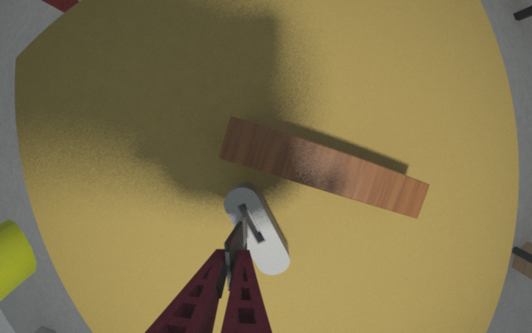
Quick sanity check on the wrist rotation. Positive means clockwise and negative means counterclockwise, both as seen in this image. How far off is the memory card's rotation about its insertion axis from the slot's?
26°
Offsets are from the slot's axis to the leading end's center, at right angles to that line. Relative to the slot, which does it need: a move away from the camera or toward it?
toward
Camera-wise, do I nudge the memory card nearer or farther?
nearer
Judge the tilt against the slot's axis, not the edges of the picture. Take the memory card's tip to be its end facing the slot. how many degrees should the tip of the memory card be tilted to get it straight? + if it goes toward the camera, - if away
-3°
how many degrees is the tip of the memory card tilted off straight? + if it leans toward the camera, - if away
+3°
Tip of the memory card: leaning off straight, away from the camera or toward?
Toward
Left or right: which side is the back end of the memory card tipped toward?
Left
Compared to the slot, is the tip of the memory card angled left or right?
Right.
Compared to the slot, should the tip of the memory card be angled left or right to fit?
Left.
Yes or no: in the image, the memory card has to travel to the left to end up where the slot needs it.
No
